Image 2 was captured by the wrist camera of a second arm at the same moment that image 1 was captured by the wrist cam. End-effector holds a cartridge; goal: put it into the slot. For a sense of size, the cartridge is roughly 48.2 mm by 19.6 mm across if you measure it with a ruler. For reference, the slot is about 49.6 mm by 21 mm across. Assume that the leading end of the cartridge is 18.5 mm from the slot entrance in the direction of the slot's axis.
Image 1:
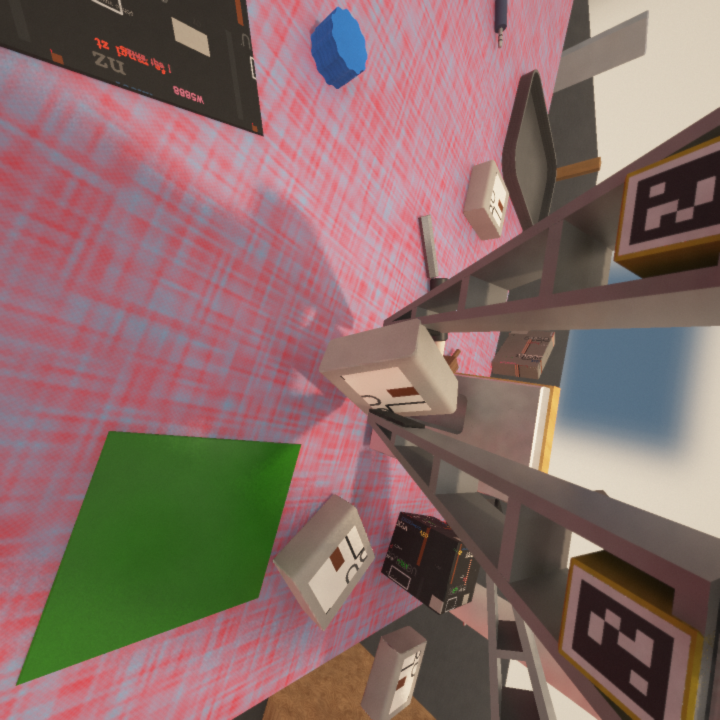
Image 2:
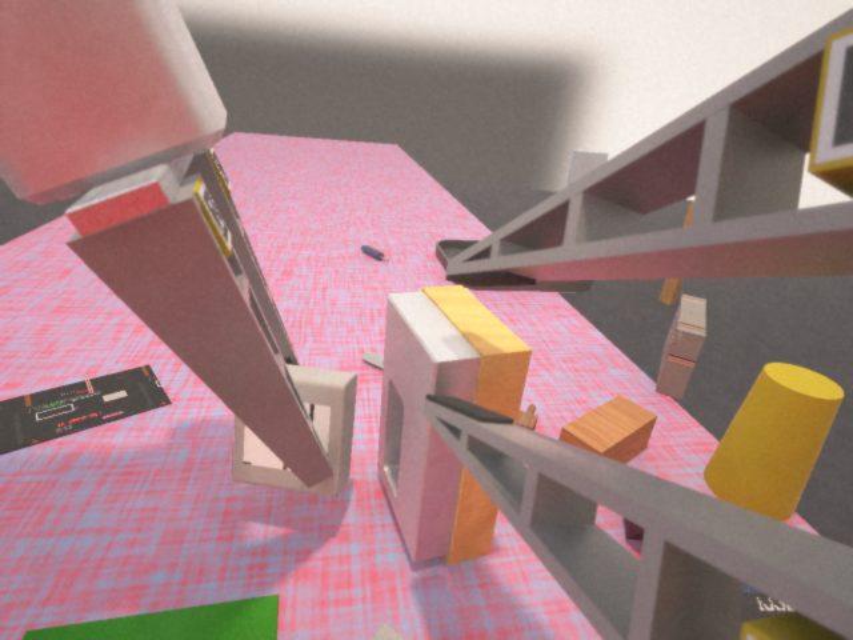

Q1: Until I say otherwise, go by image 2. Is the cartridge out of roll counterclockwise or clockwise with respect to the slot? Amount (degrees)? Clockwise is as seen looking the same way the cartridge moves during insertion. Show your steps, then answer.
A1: Across its leading end, its midline runs from (343, 487) to (352, 378)
Matched to the slot, that would run from (348, 477) to (346, 386)
So it's rolled about 17° counterclockwise
=> Counterclockwise, 17 degrees
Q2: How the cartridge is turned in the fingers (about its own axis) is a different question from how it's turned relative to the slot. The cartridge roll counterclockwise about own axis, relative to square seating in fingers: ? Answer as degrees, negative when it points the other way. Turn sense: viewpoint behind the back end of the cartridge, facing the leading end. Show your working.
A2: Across its leading end, its midline runs from (343, 487) to (352, 378)
Square in the fingers, that would run from (348, 477) to (346, 386)
So it's rolled about 18° counterclockwise
=> +18
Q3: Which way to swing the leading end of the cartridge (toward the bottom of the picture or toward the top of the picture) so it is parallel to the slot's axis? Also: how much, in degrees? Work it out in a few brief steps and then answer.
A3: Leading end at (347, 434)
10 mm back along its center line: (324, 430)
If it were straight, that would be at (323, 438)
The difference has a component of 7.2 px toward the top of the picture
At about 2.5 px/mm, that's 7.2 / 2.5 = 2.9 mm
Its back end leans asin(2.9 / 10) = 17° that way, so its leading end points toward the bottom of the picture
=> Up, 17 degrees
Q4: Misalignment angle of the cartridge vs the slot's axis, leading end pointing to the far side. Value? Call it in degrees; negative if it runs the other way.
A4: -23
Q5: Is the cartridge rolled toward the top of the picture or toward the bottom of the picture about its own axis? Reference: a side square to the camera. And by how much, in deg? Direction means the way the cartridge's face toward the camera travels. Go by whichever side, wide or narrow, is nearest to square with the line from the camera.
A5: Down, 23 degrees
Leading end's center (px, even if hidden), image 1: (411, 399)
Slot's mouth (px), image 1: (423, 405)
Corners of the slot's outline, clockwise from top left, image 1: (391, 380), (468, 395), (461, 436), (386, 414)
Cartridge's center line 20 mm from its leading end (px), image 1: (393, 378)
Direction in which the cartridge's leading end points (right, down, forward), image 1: [0.51, 0.59, 0.63]
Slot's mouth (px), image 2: (392, 438)
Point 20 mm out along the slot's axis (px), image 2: (345, 446)
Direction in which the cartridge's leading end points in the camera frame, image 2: [0.99, 0.11, -0.10]
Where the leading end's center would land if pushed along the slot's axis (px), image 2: (390, 427)
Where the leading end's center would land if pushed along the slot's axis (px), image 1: (429, 400)
